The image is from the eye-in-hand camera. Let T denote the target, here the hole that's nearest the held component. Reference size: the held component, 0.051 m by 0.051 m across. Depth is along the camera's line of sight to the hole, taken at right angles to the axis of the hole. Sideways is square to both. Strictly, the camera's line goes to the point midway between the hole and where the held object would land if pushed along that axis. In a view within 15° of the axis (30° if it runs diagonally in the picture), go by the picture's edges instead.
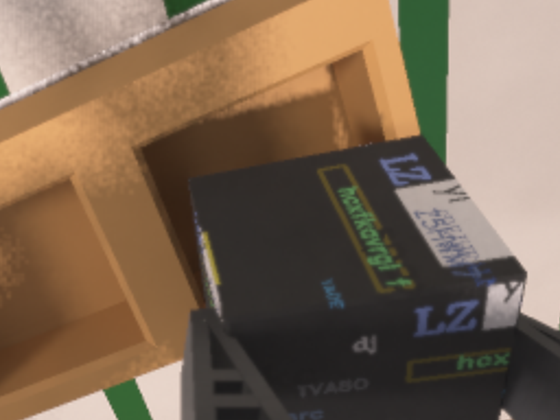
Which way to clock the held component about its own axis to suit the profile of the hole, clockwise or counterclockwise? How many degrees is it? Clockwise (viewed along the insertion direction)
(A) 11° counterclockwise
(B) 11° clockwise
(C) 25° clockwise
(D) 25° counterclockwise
A
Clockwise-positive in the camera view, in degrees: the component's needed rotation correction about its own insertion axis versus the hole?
-11°
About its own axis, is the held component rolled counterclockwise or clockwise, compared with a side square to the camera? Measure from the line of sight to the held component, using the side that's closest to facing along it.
clockwise
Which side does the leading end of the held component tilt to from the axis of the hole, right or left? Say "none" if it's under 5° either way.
right
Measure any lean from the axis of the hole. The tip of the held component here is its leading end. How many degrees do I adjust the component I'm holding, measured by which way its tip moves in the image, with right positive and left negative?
-10°
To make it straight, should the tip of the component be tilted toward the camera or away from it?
The tip should be tilted 5° away from the camera.
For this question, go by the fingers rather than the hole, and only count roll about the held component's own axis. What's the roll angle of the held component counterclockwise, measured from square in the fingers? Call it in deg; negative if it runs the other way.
17
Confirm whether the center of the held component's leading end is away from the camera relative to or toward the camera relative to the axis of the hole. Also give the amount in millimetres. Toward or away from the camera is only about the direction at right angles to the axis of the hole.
away, 9.4 mm
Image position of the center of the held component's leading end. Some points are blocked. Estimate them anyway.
(303, 240)
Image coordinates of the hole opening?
(282, 197)
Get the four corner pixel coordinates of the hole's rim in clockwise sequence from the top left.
(141, 150), (365, 51), (414, 242), (211, 320)
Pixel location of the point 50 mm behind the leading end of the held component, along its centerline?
(367, 393)
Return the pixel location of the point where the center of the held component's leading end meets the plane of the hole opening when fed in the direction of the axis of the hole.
(293, 228)
